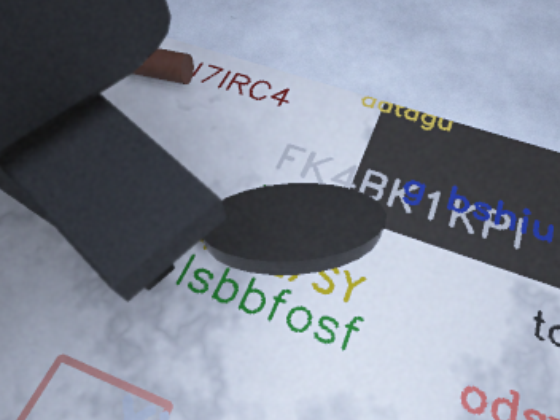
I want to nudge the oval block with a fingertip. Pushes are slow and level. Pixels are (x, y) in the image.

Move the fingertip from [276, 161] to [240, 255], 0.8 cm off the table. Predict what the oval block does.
It slides, and turns counterclockwise by about 45° (seen from above).

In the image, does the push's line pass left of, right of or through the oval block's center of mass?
Left of it

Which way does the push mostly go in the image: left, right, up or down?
down
